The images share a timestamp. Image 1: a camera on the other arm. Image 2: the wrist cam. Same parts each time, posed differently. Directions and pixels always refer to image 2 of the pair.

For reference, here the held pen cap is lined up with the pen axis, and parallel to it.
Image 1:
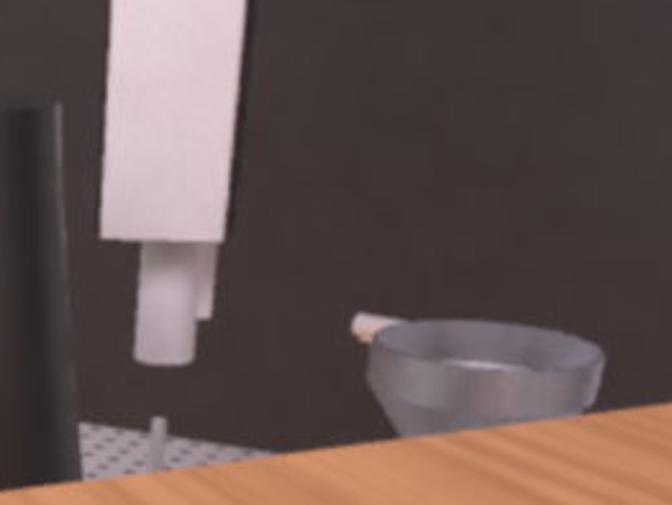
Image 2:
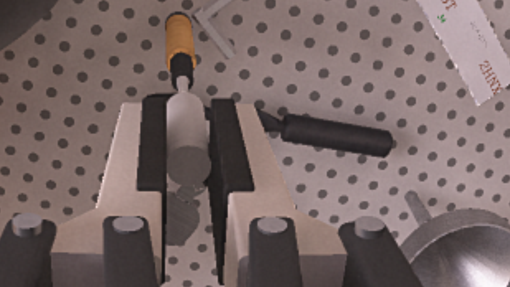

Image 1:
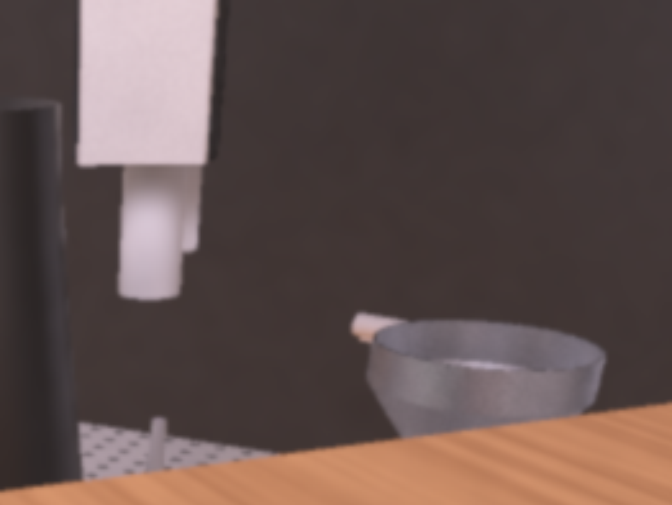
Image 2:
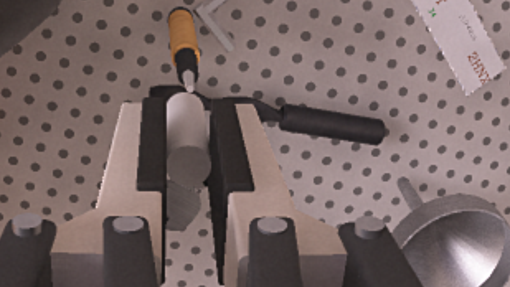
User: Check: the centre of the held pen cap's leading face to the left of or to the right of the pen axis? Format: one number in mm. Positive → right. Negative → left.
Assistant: -2.1
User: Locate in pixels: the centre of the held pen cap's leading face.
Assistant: (184, 109)
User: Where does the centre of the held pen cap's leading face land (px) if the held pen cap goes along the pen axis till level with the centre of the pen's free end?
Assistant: (181, 78)

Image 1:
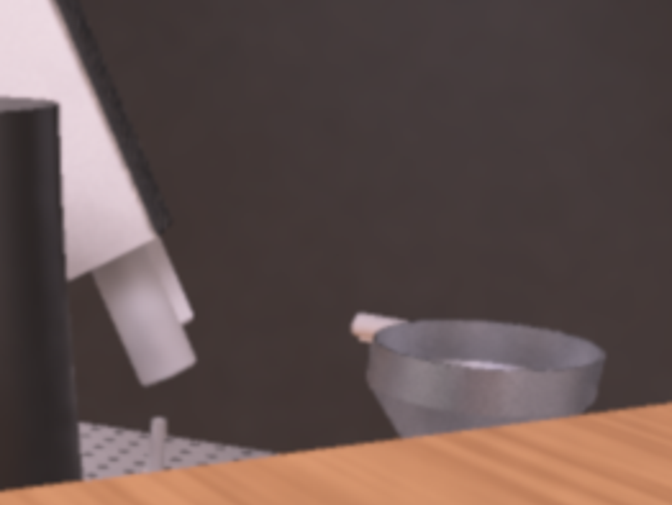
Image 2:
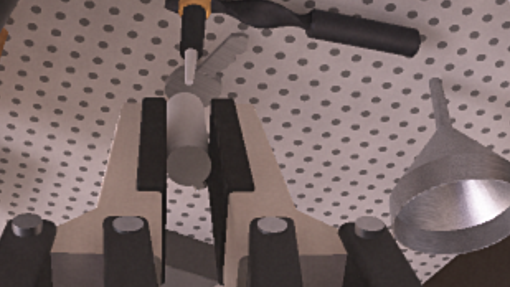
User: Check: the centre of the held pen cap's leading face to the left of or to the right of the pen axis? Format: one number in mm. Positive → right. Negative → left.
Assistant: -0.5
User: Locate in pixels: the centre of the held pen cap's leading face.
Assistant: (184, 109)
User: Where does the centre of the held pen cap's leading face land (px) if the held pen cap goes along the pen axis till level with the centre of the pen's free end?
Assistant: (186, 85)
